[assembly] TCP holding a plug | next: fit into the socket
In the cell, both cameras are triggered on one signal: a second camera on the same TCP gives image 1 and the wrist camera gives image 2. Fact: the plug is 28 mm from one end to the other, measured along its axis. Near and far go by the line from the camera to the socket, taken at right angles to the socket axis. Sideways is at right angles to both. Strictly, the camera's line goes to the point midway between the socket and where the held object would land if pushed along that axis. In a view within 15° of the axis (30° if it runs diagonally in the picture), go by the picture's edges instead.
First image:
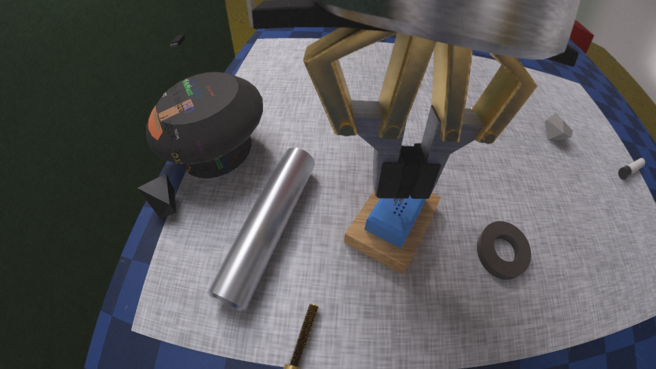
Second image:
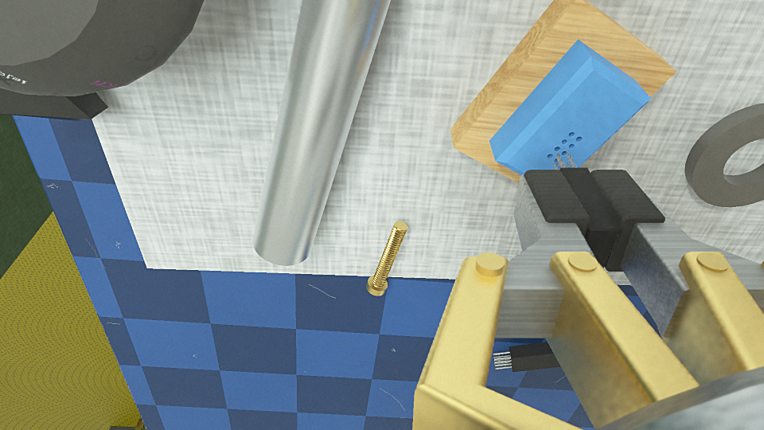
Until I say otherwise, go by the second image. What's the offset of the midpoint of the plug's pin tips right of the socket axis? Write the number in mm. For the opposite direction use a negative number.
-3.2
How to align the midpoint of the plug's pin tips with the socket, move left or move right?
Right
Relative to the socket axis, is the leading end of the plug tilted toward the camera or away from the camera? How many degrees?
0°
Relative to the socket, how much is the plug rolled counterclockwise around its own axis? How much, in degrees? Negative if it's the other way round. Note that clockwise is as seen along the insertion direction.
31
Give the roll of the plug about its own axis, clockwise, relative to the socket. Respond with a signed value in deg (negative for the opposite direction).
-31
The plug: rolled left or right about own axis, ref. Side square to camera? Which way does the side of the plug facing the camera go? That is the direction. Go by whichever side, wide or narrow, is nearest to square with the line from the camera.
Right
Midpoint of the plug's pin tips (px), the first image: (396, 197)
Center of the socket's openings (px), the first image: (400, 208)
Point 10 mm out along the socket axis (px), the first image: (405, 196)
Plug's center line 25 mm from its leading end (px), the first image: (408, 161)
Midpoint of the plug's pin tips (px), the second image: (559, 168)
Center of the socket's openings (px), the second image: (564, 148)
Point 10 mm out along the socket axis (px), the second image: (576, 170)
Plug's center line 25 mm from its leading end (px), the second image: (591, 239)
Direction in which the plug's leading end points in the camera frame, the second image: [0.00, -0.65, 0.76]
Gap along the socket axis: 8.8 mm
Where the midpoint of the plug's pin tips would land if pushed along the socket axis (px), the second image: (549, 148)
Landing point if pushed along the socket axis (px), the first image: (393, 208)
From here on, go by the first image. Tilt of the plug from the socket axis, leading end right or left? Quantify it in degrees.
0°
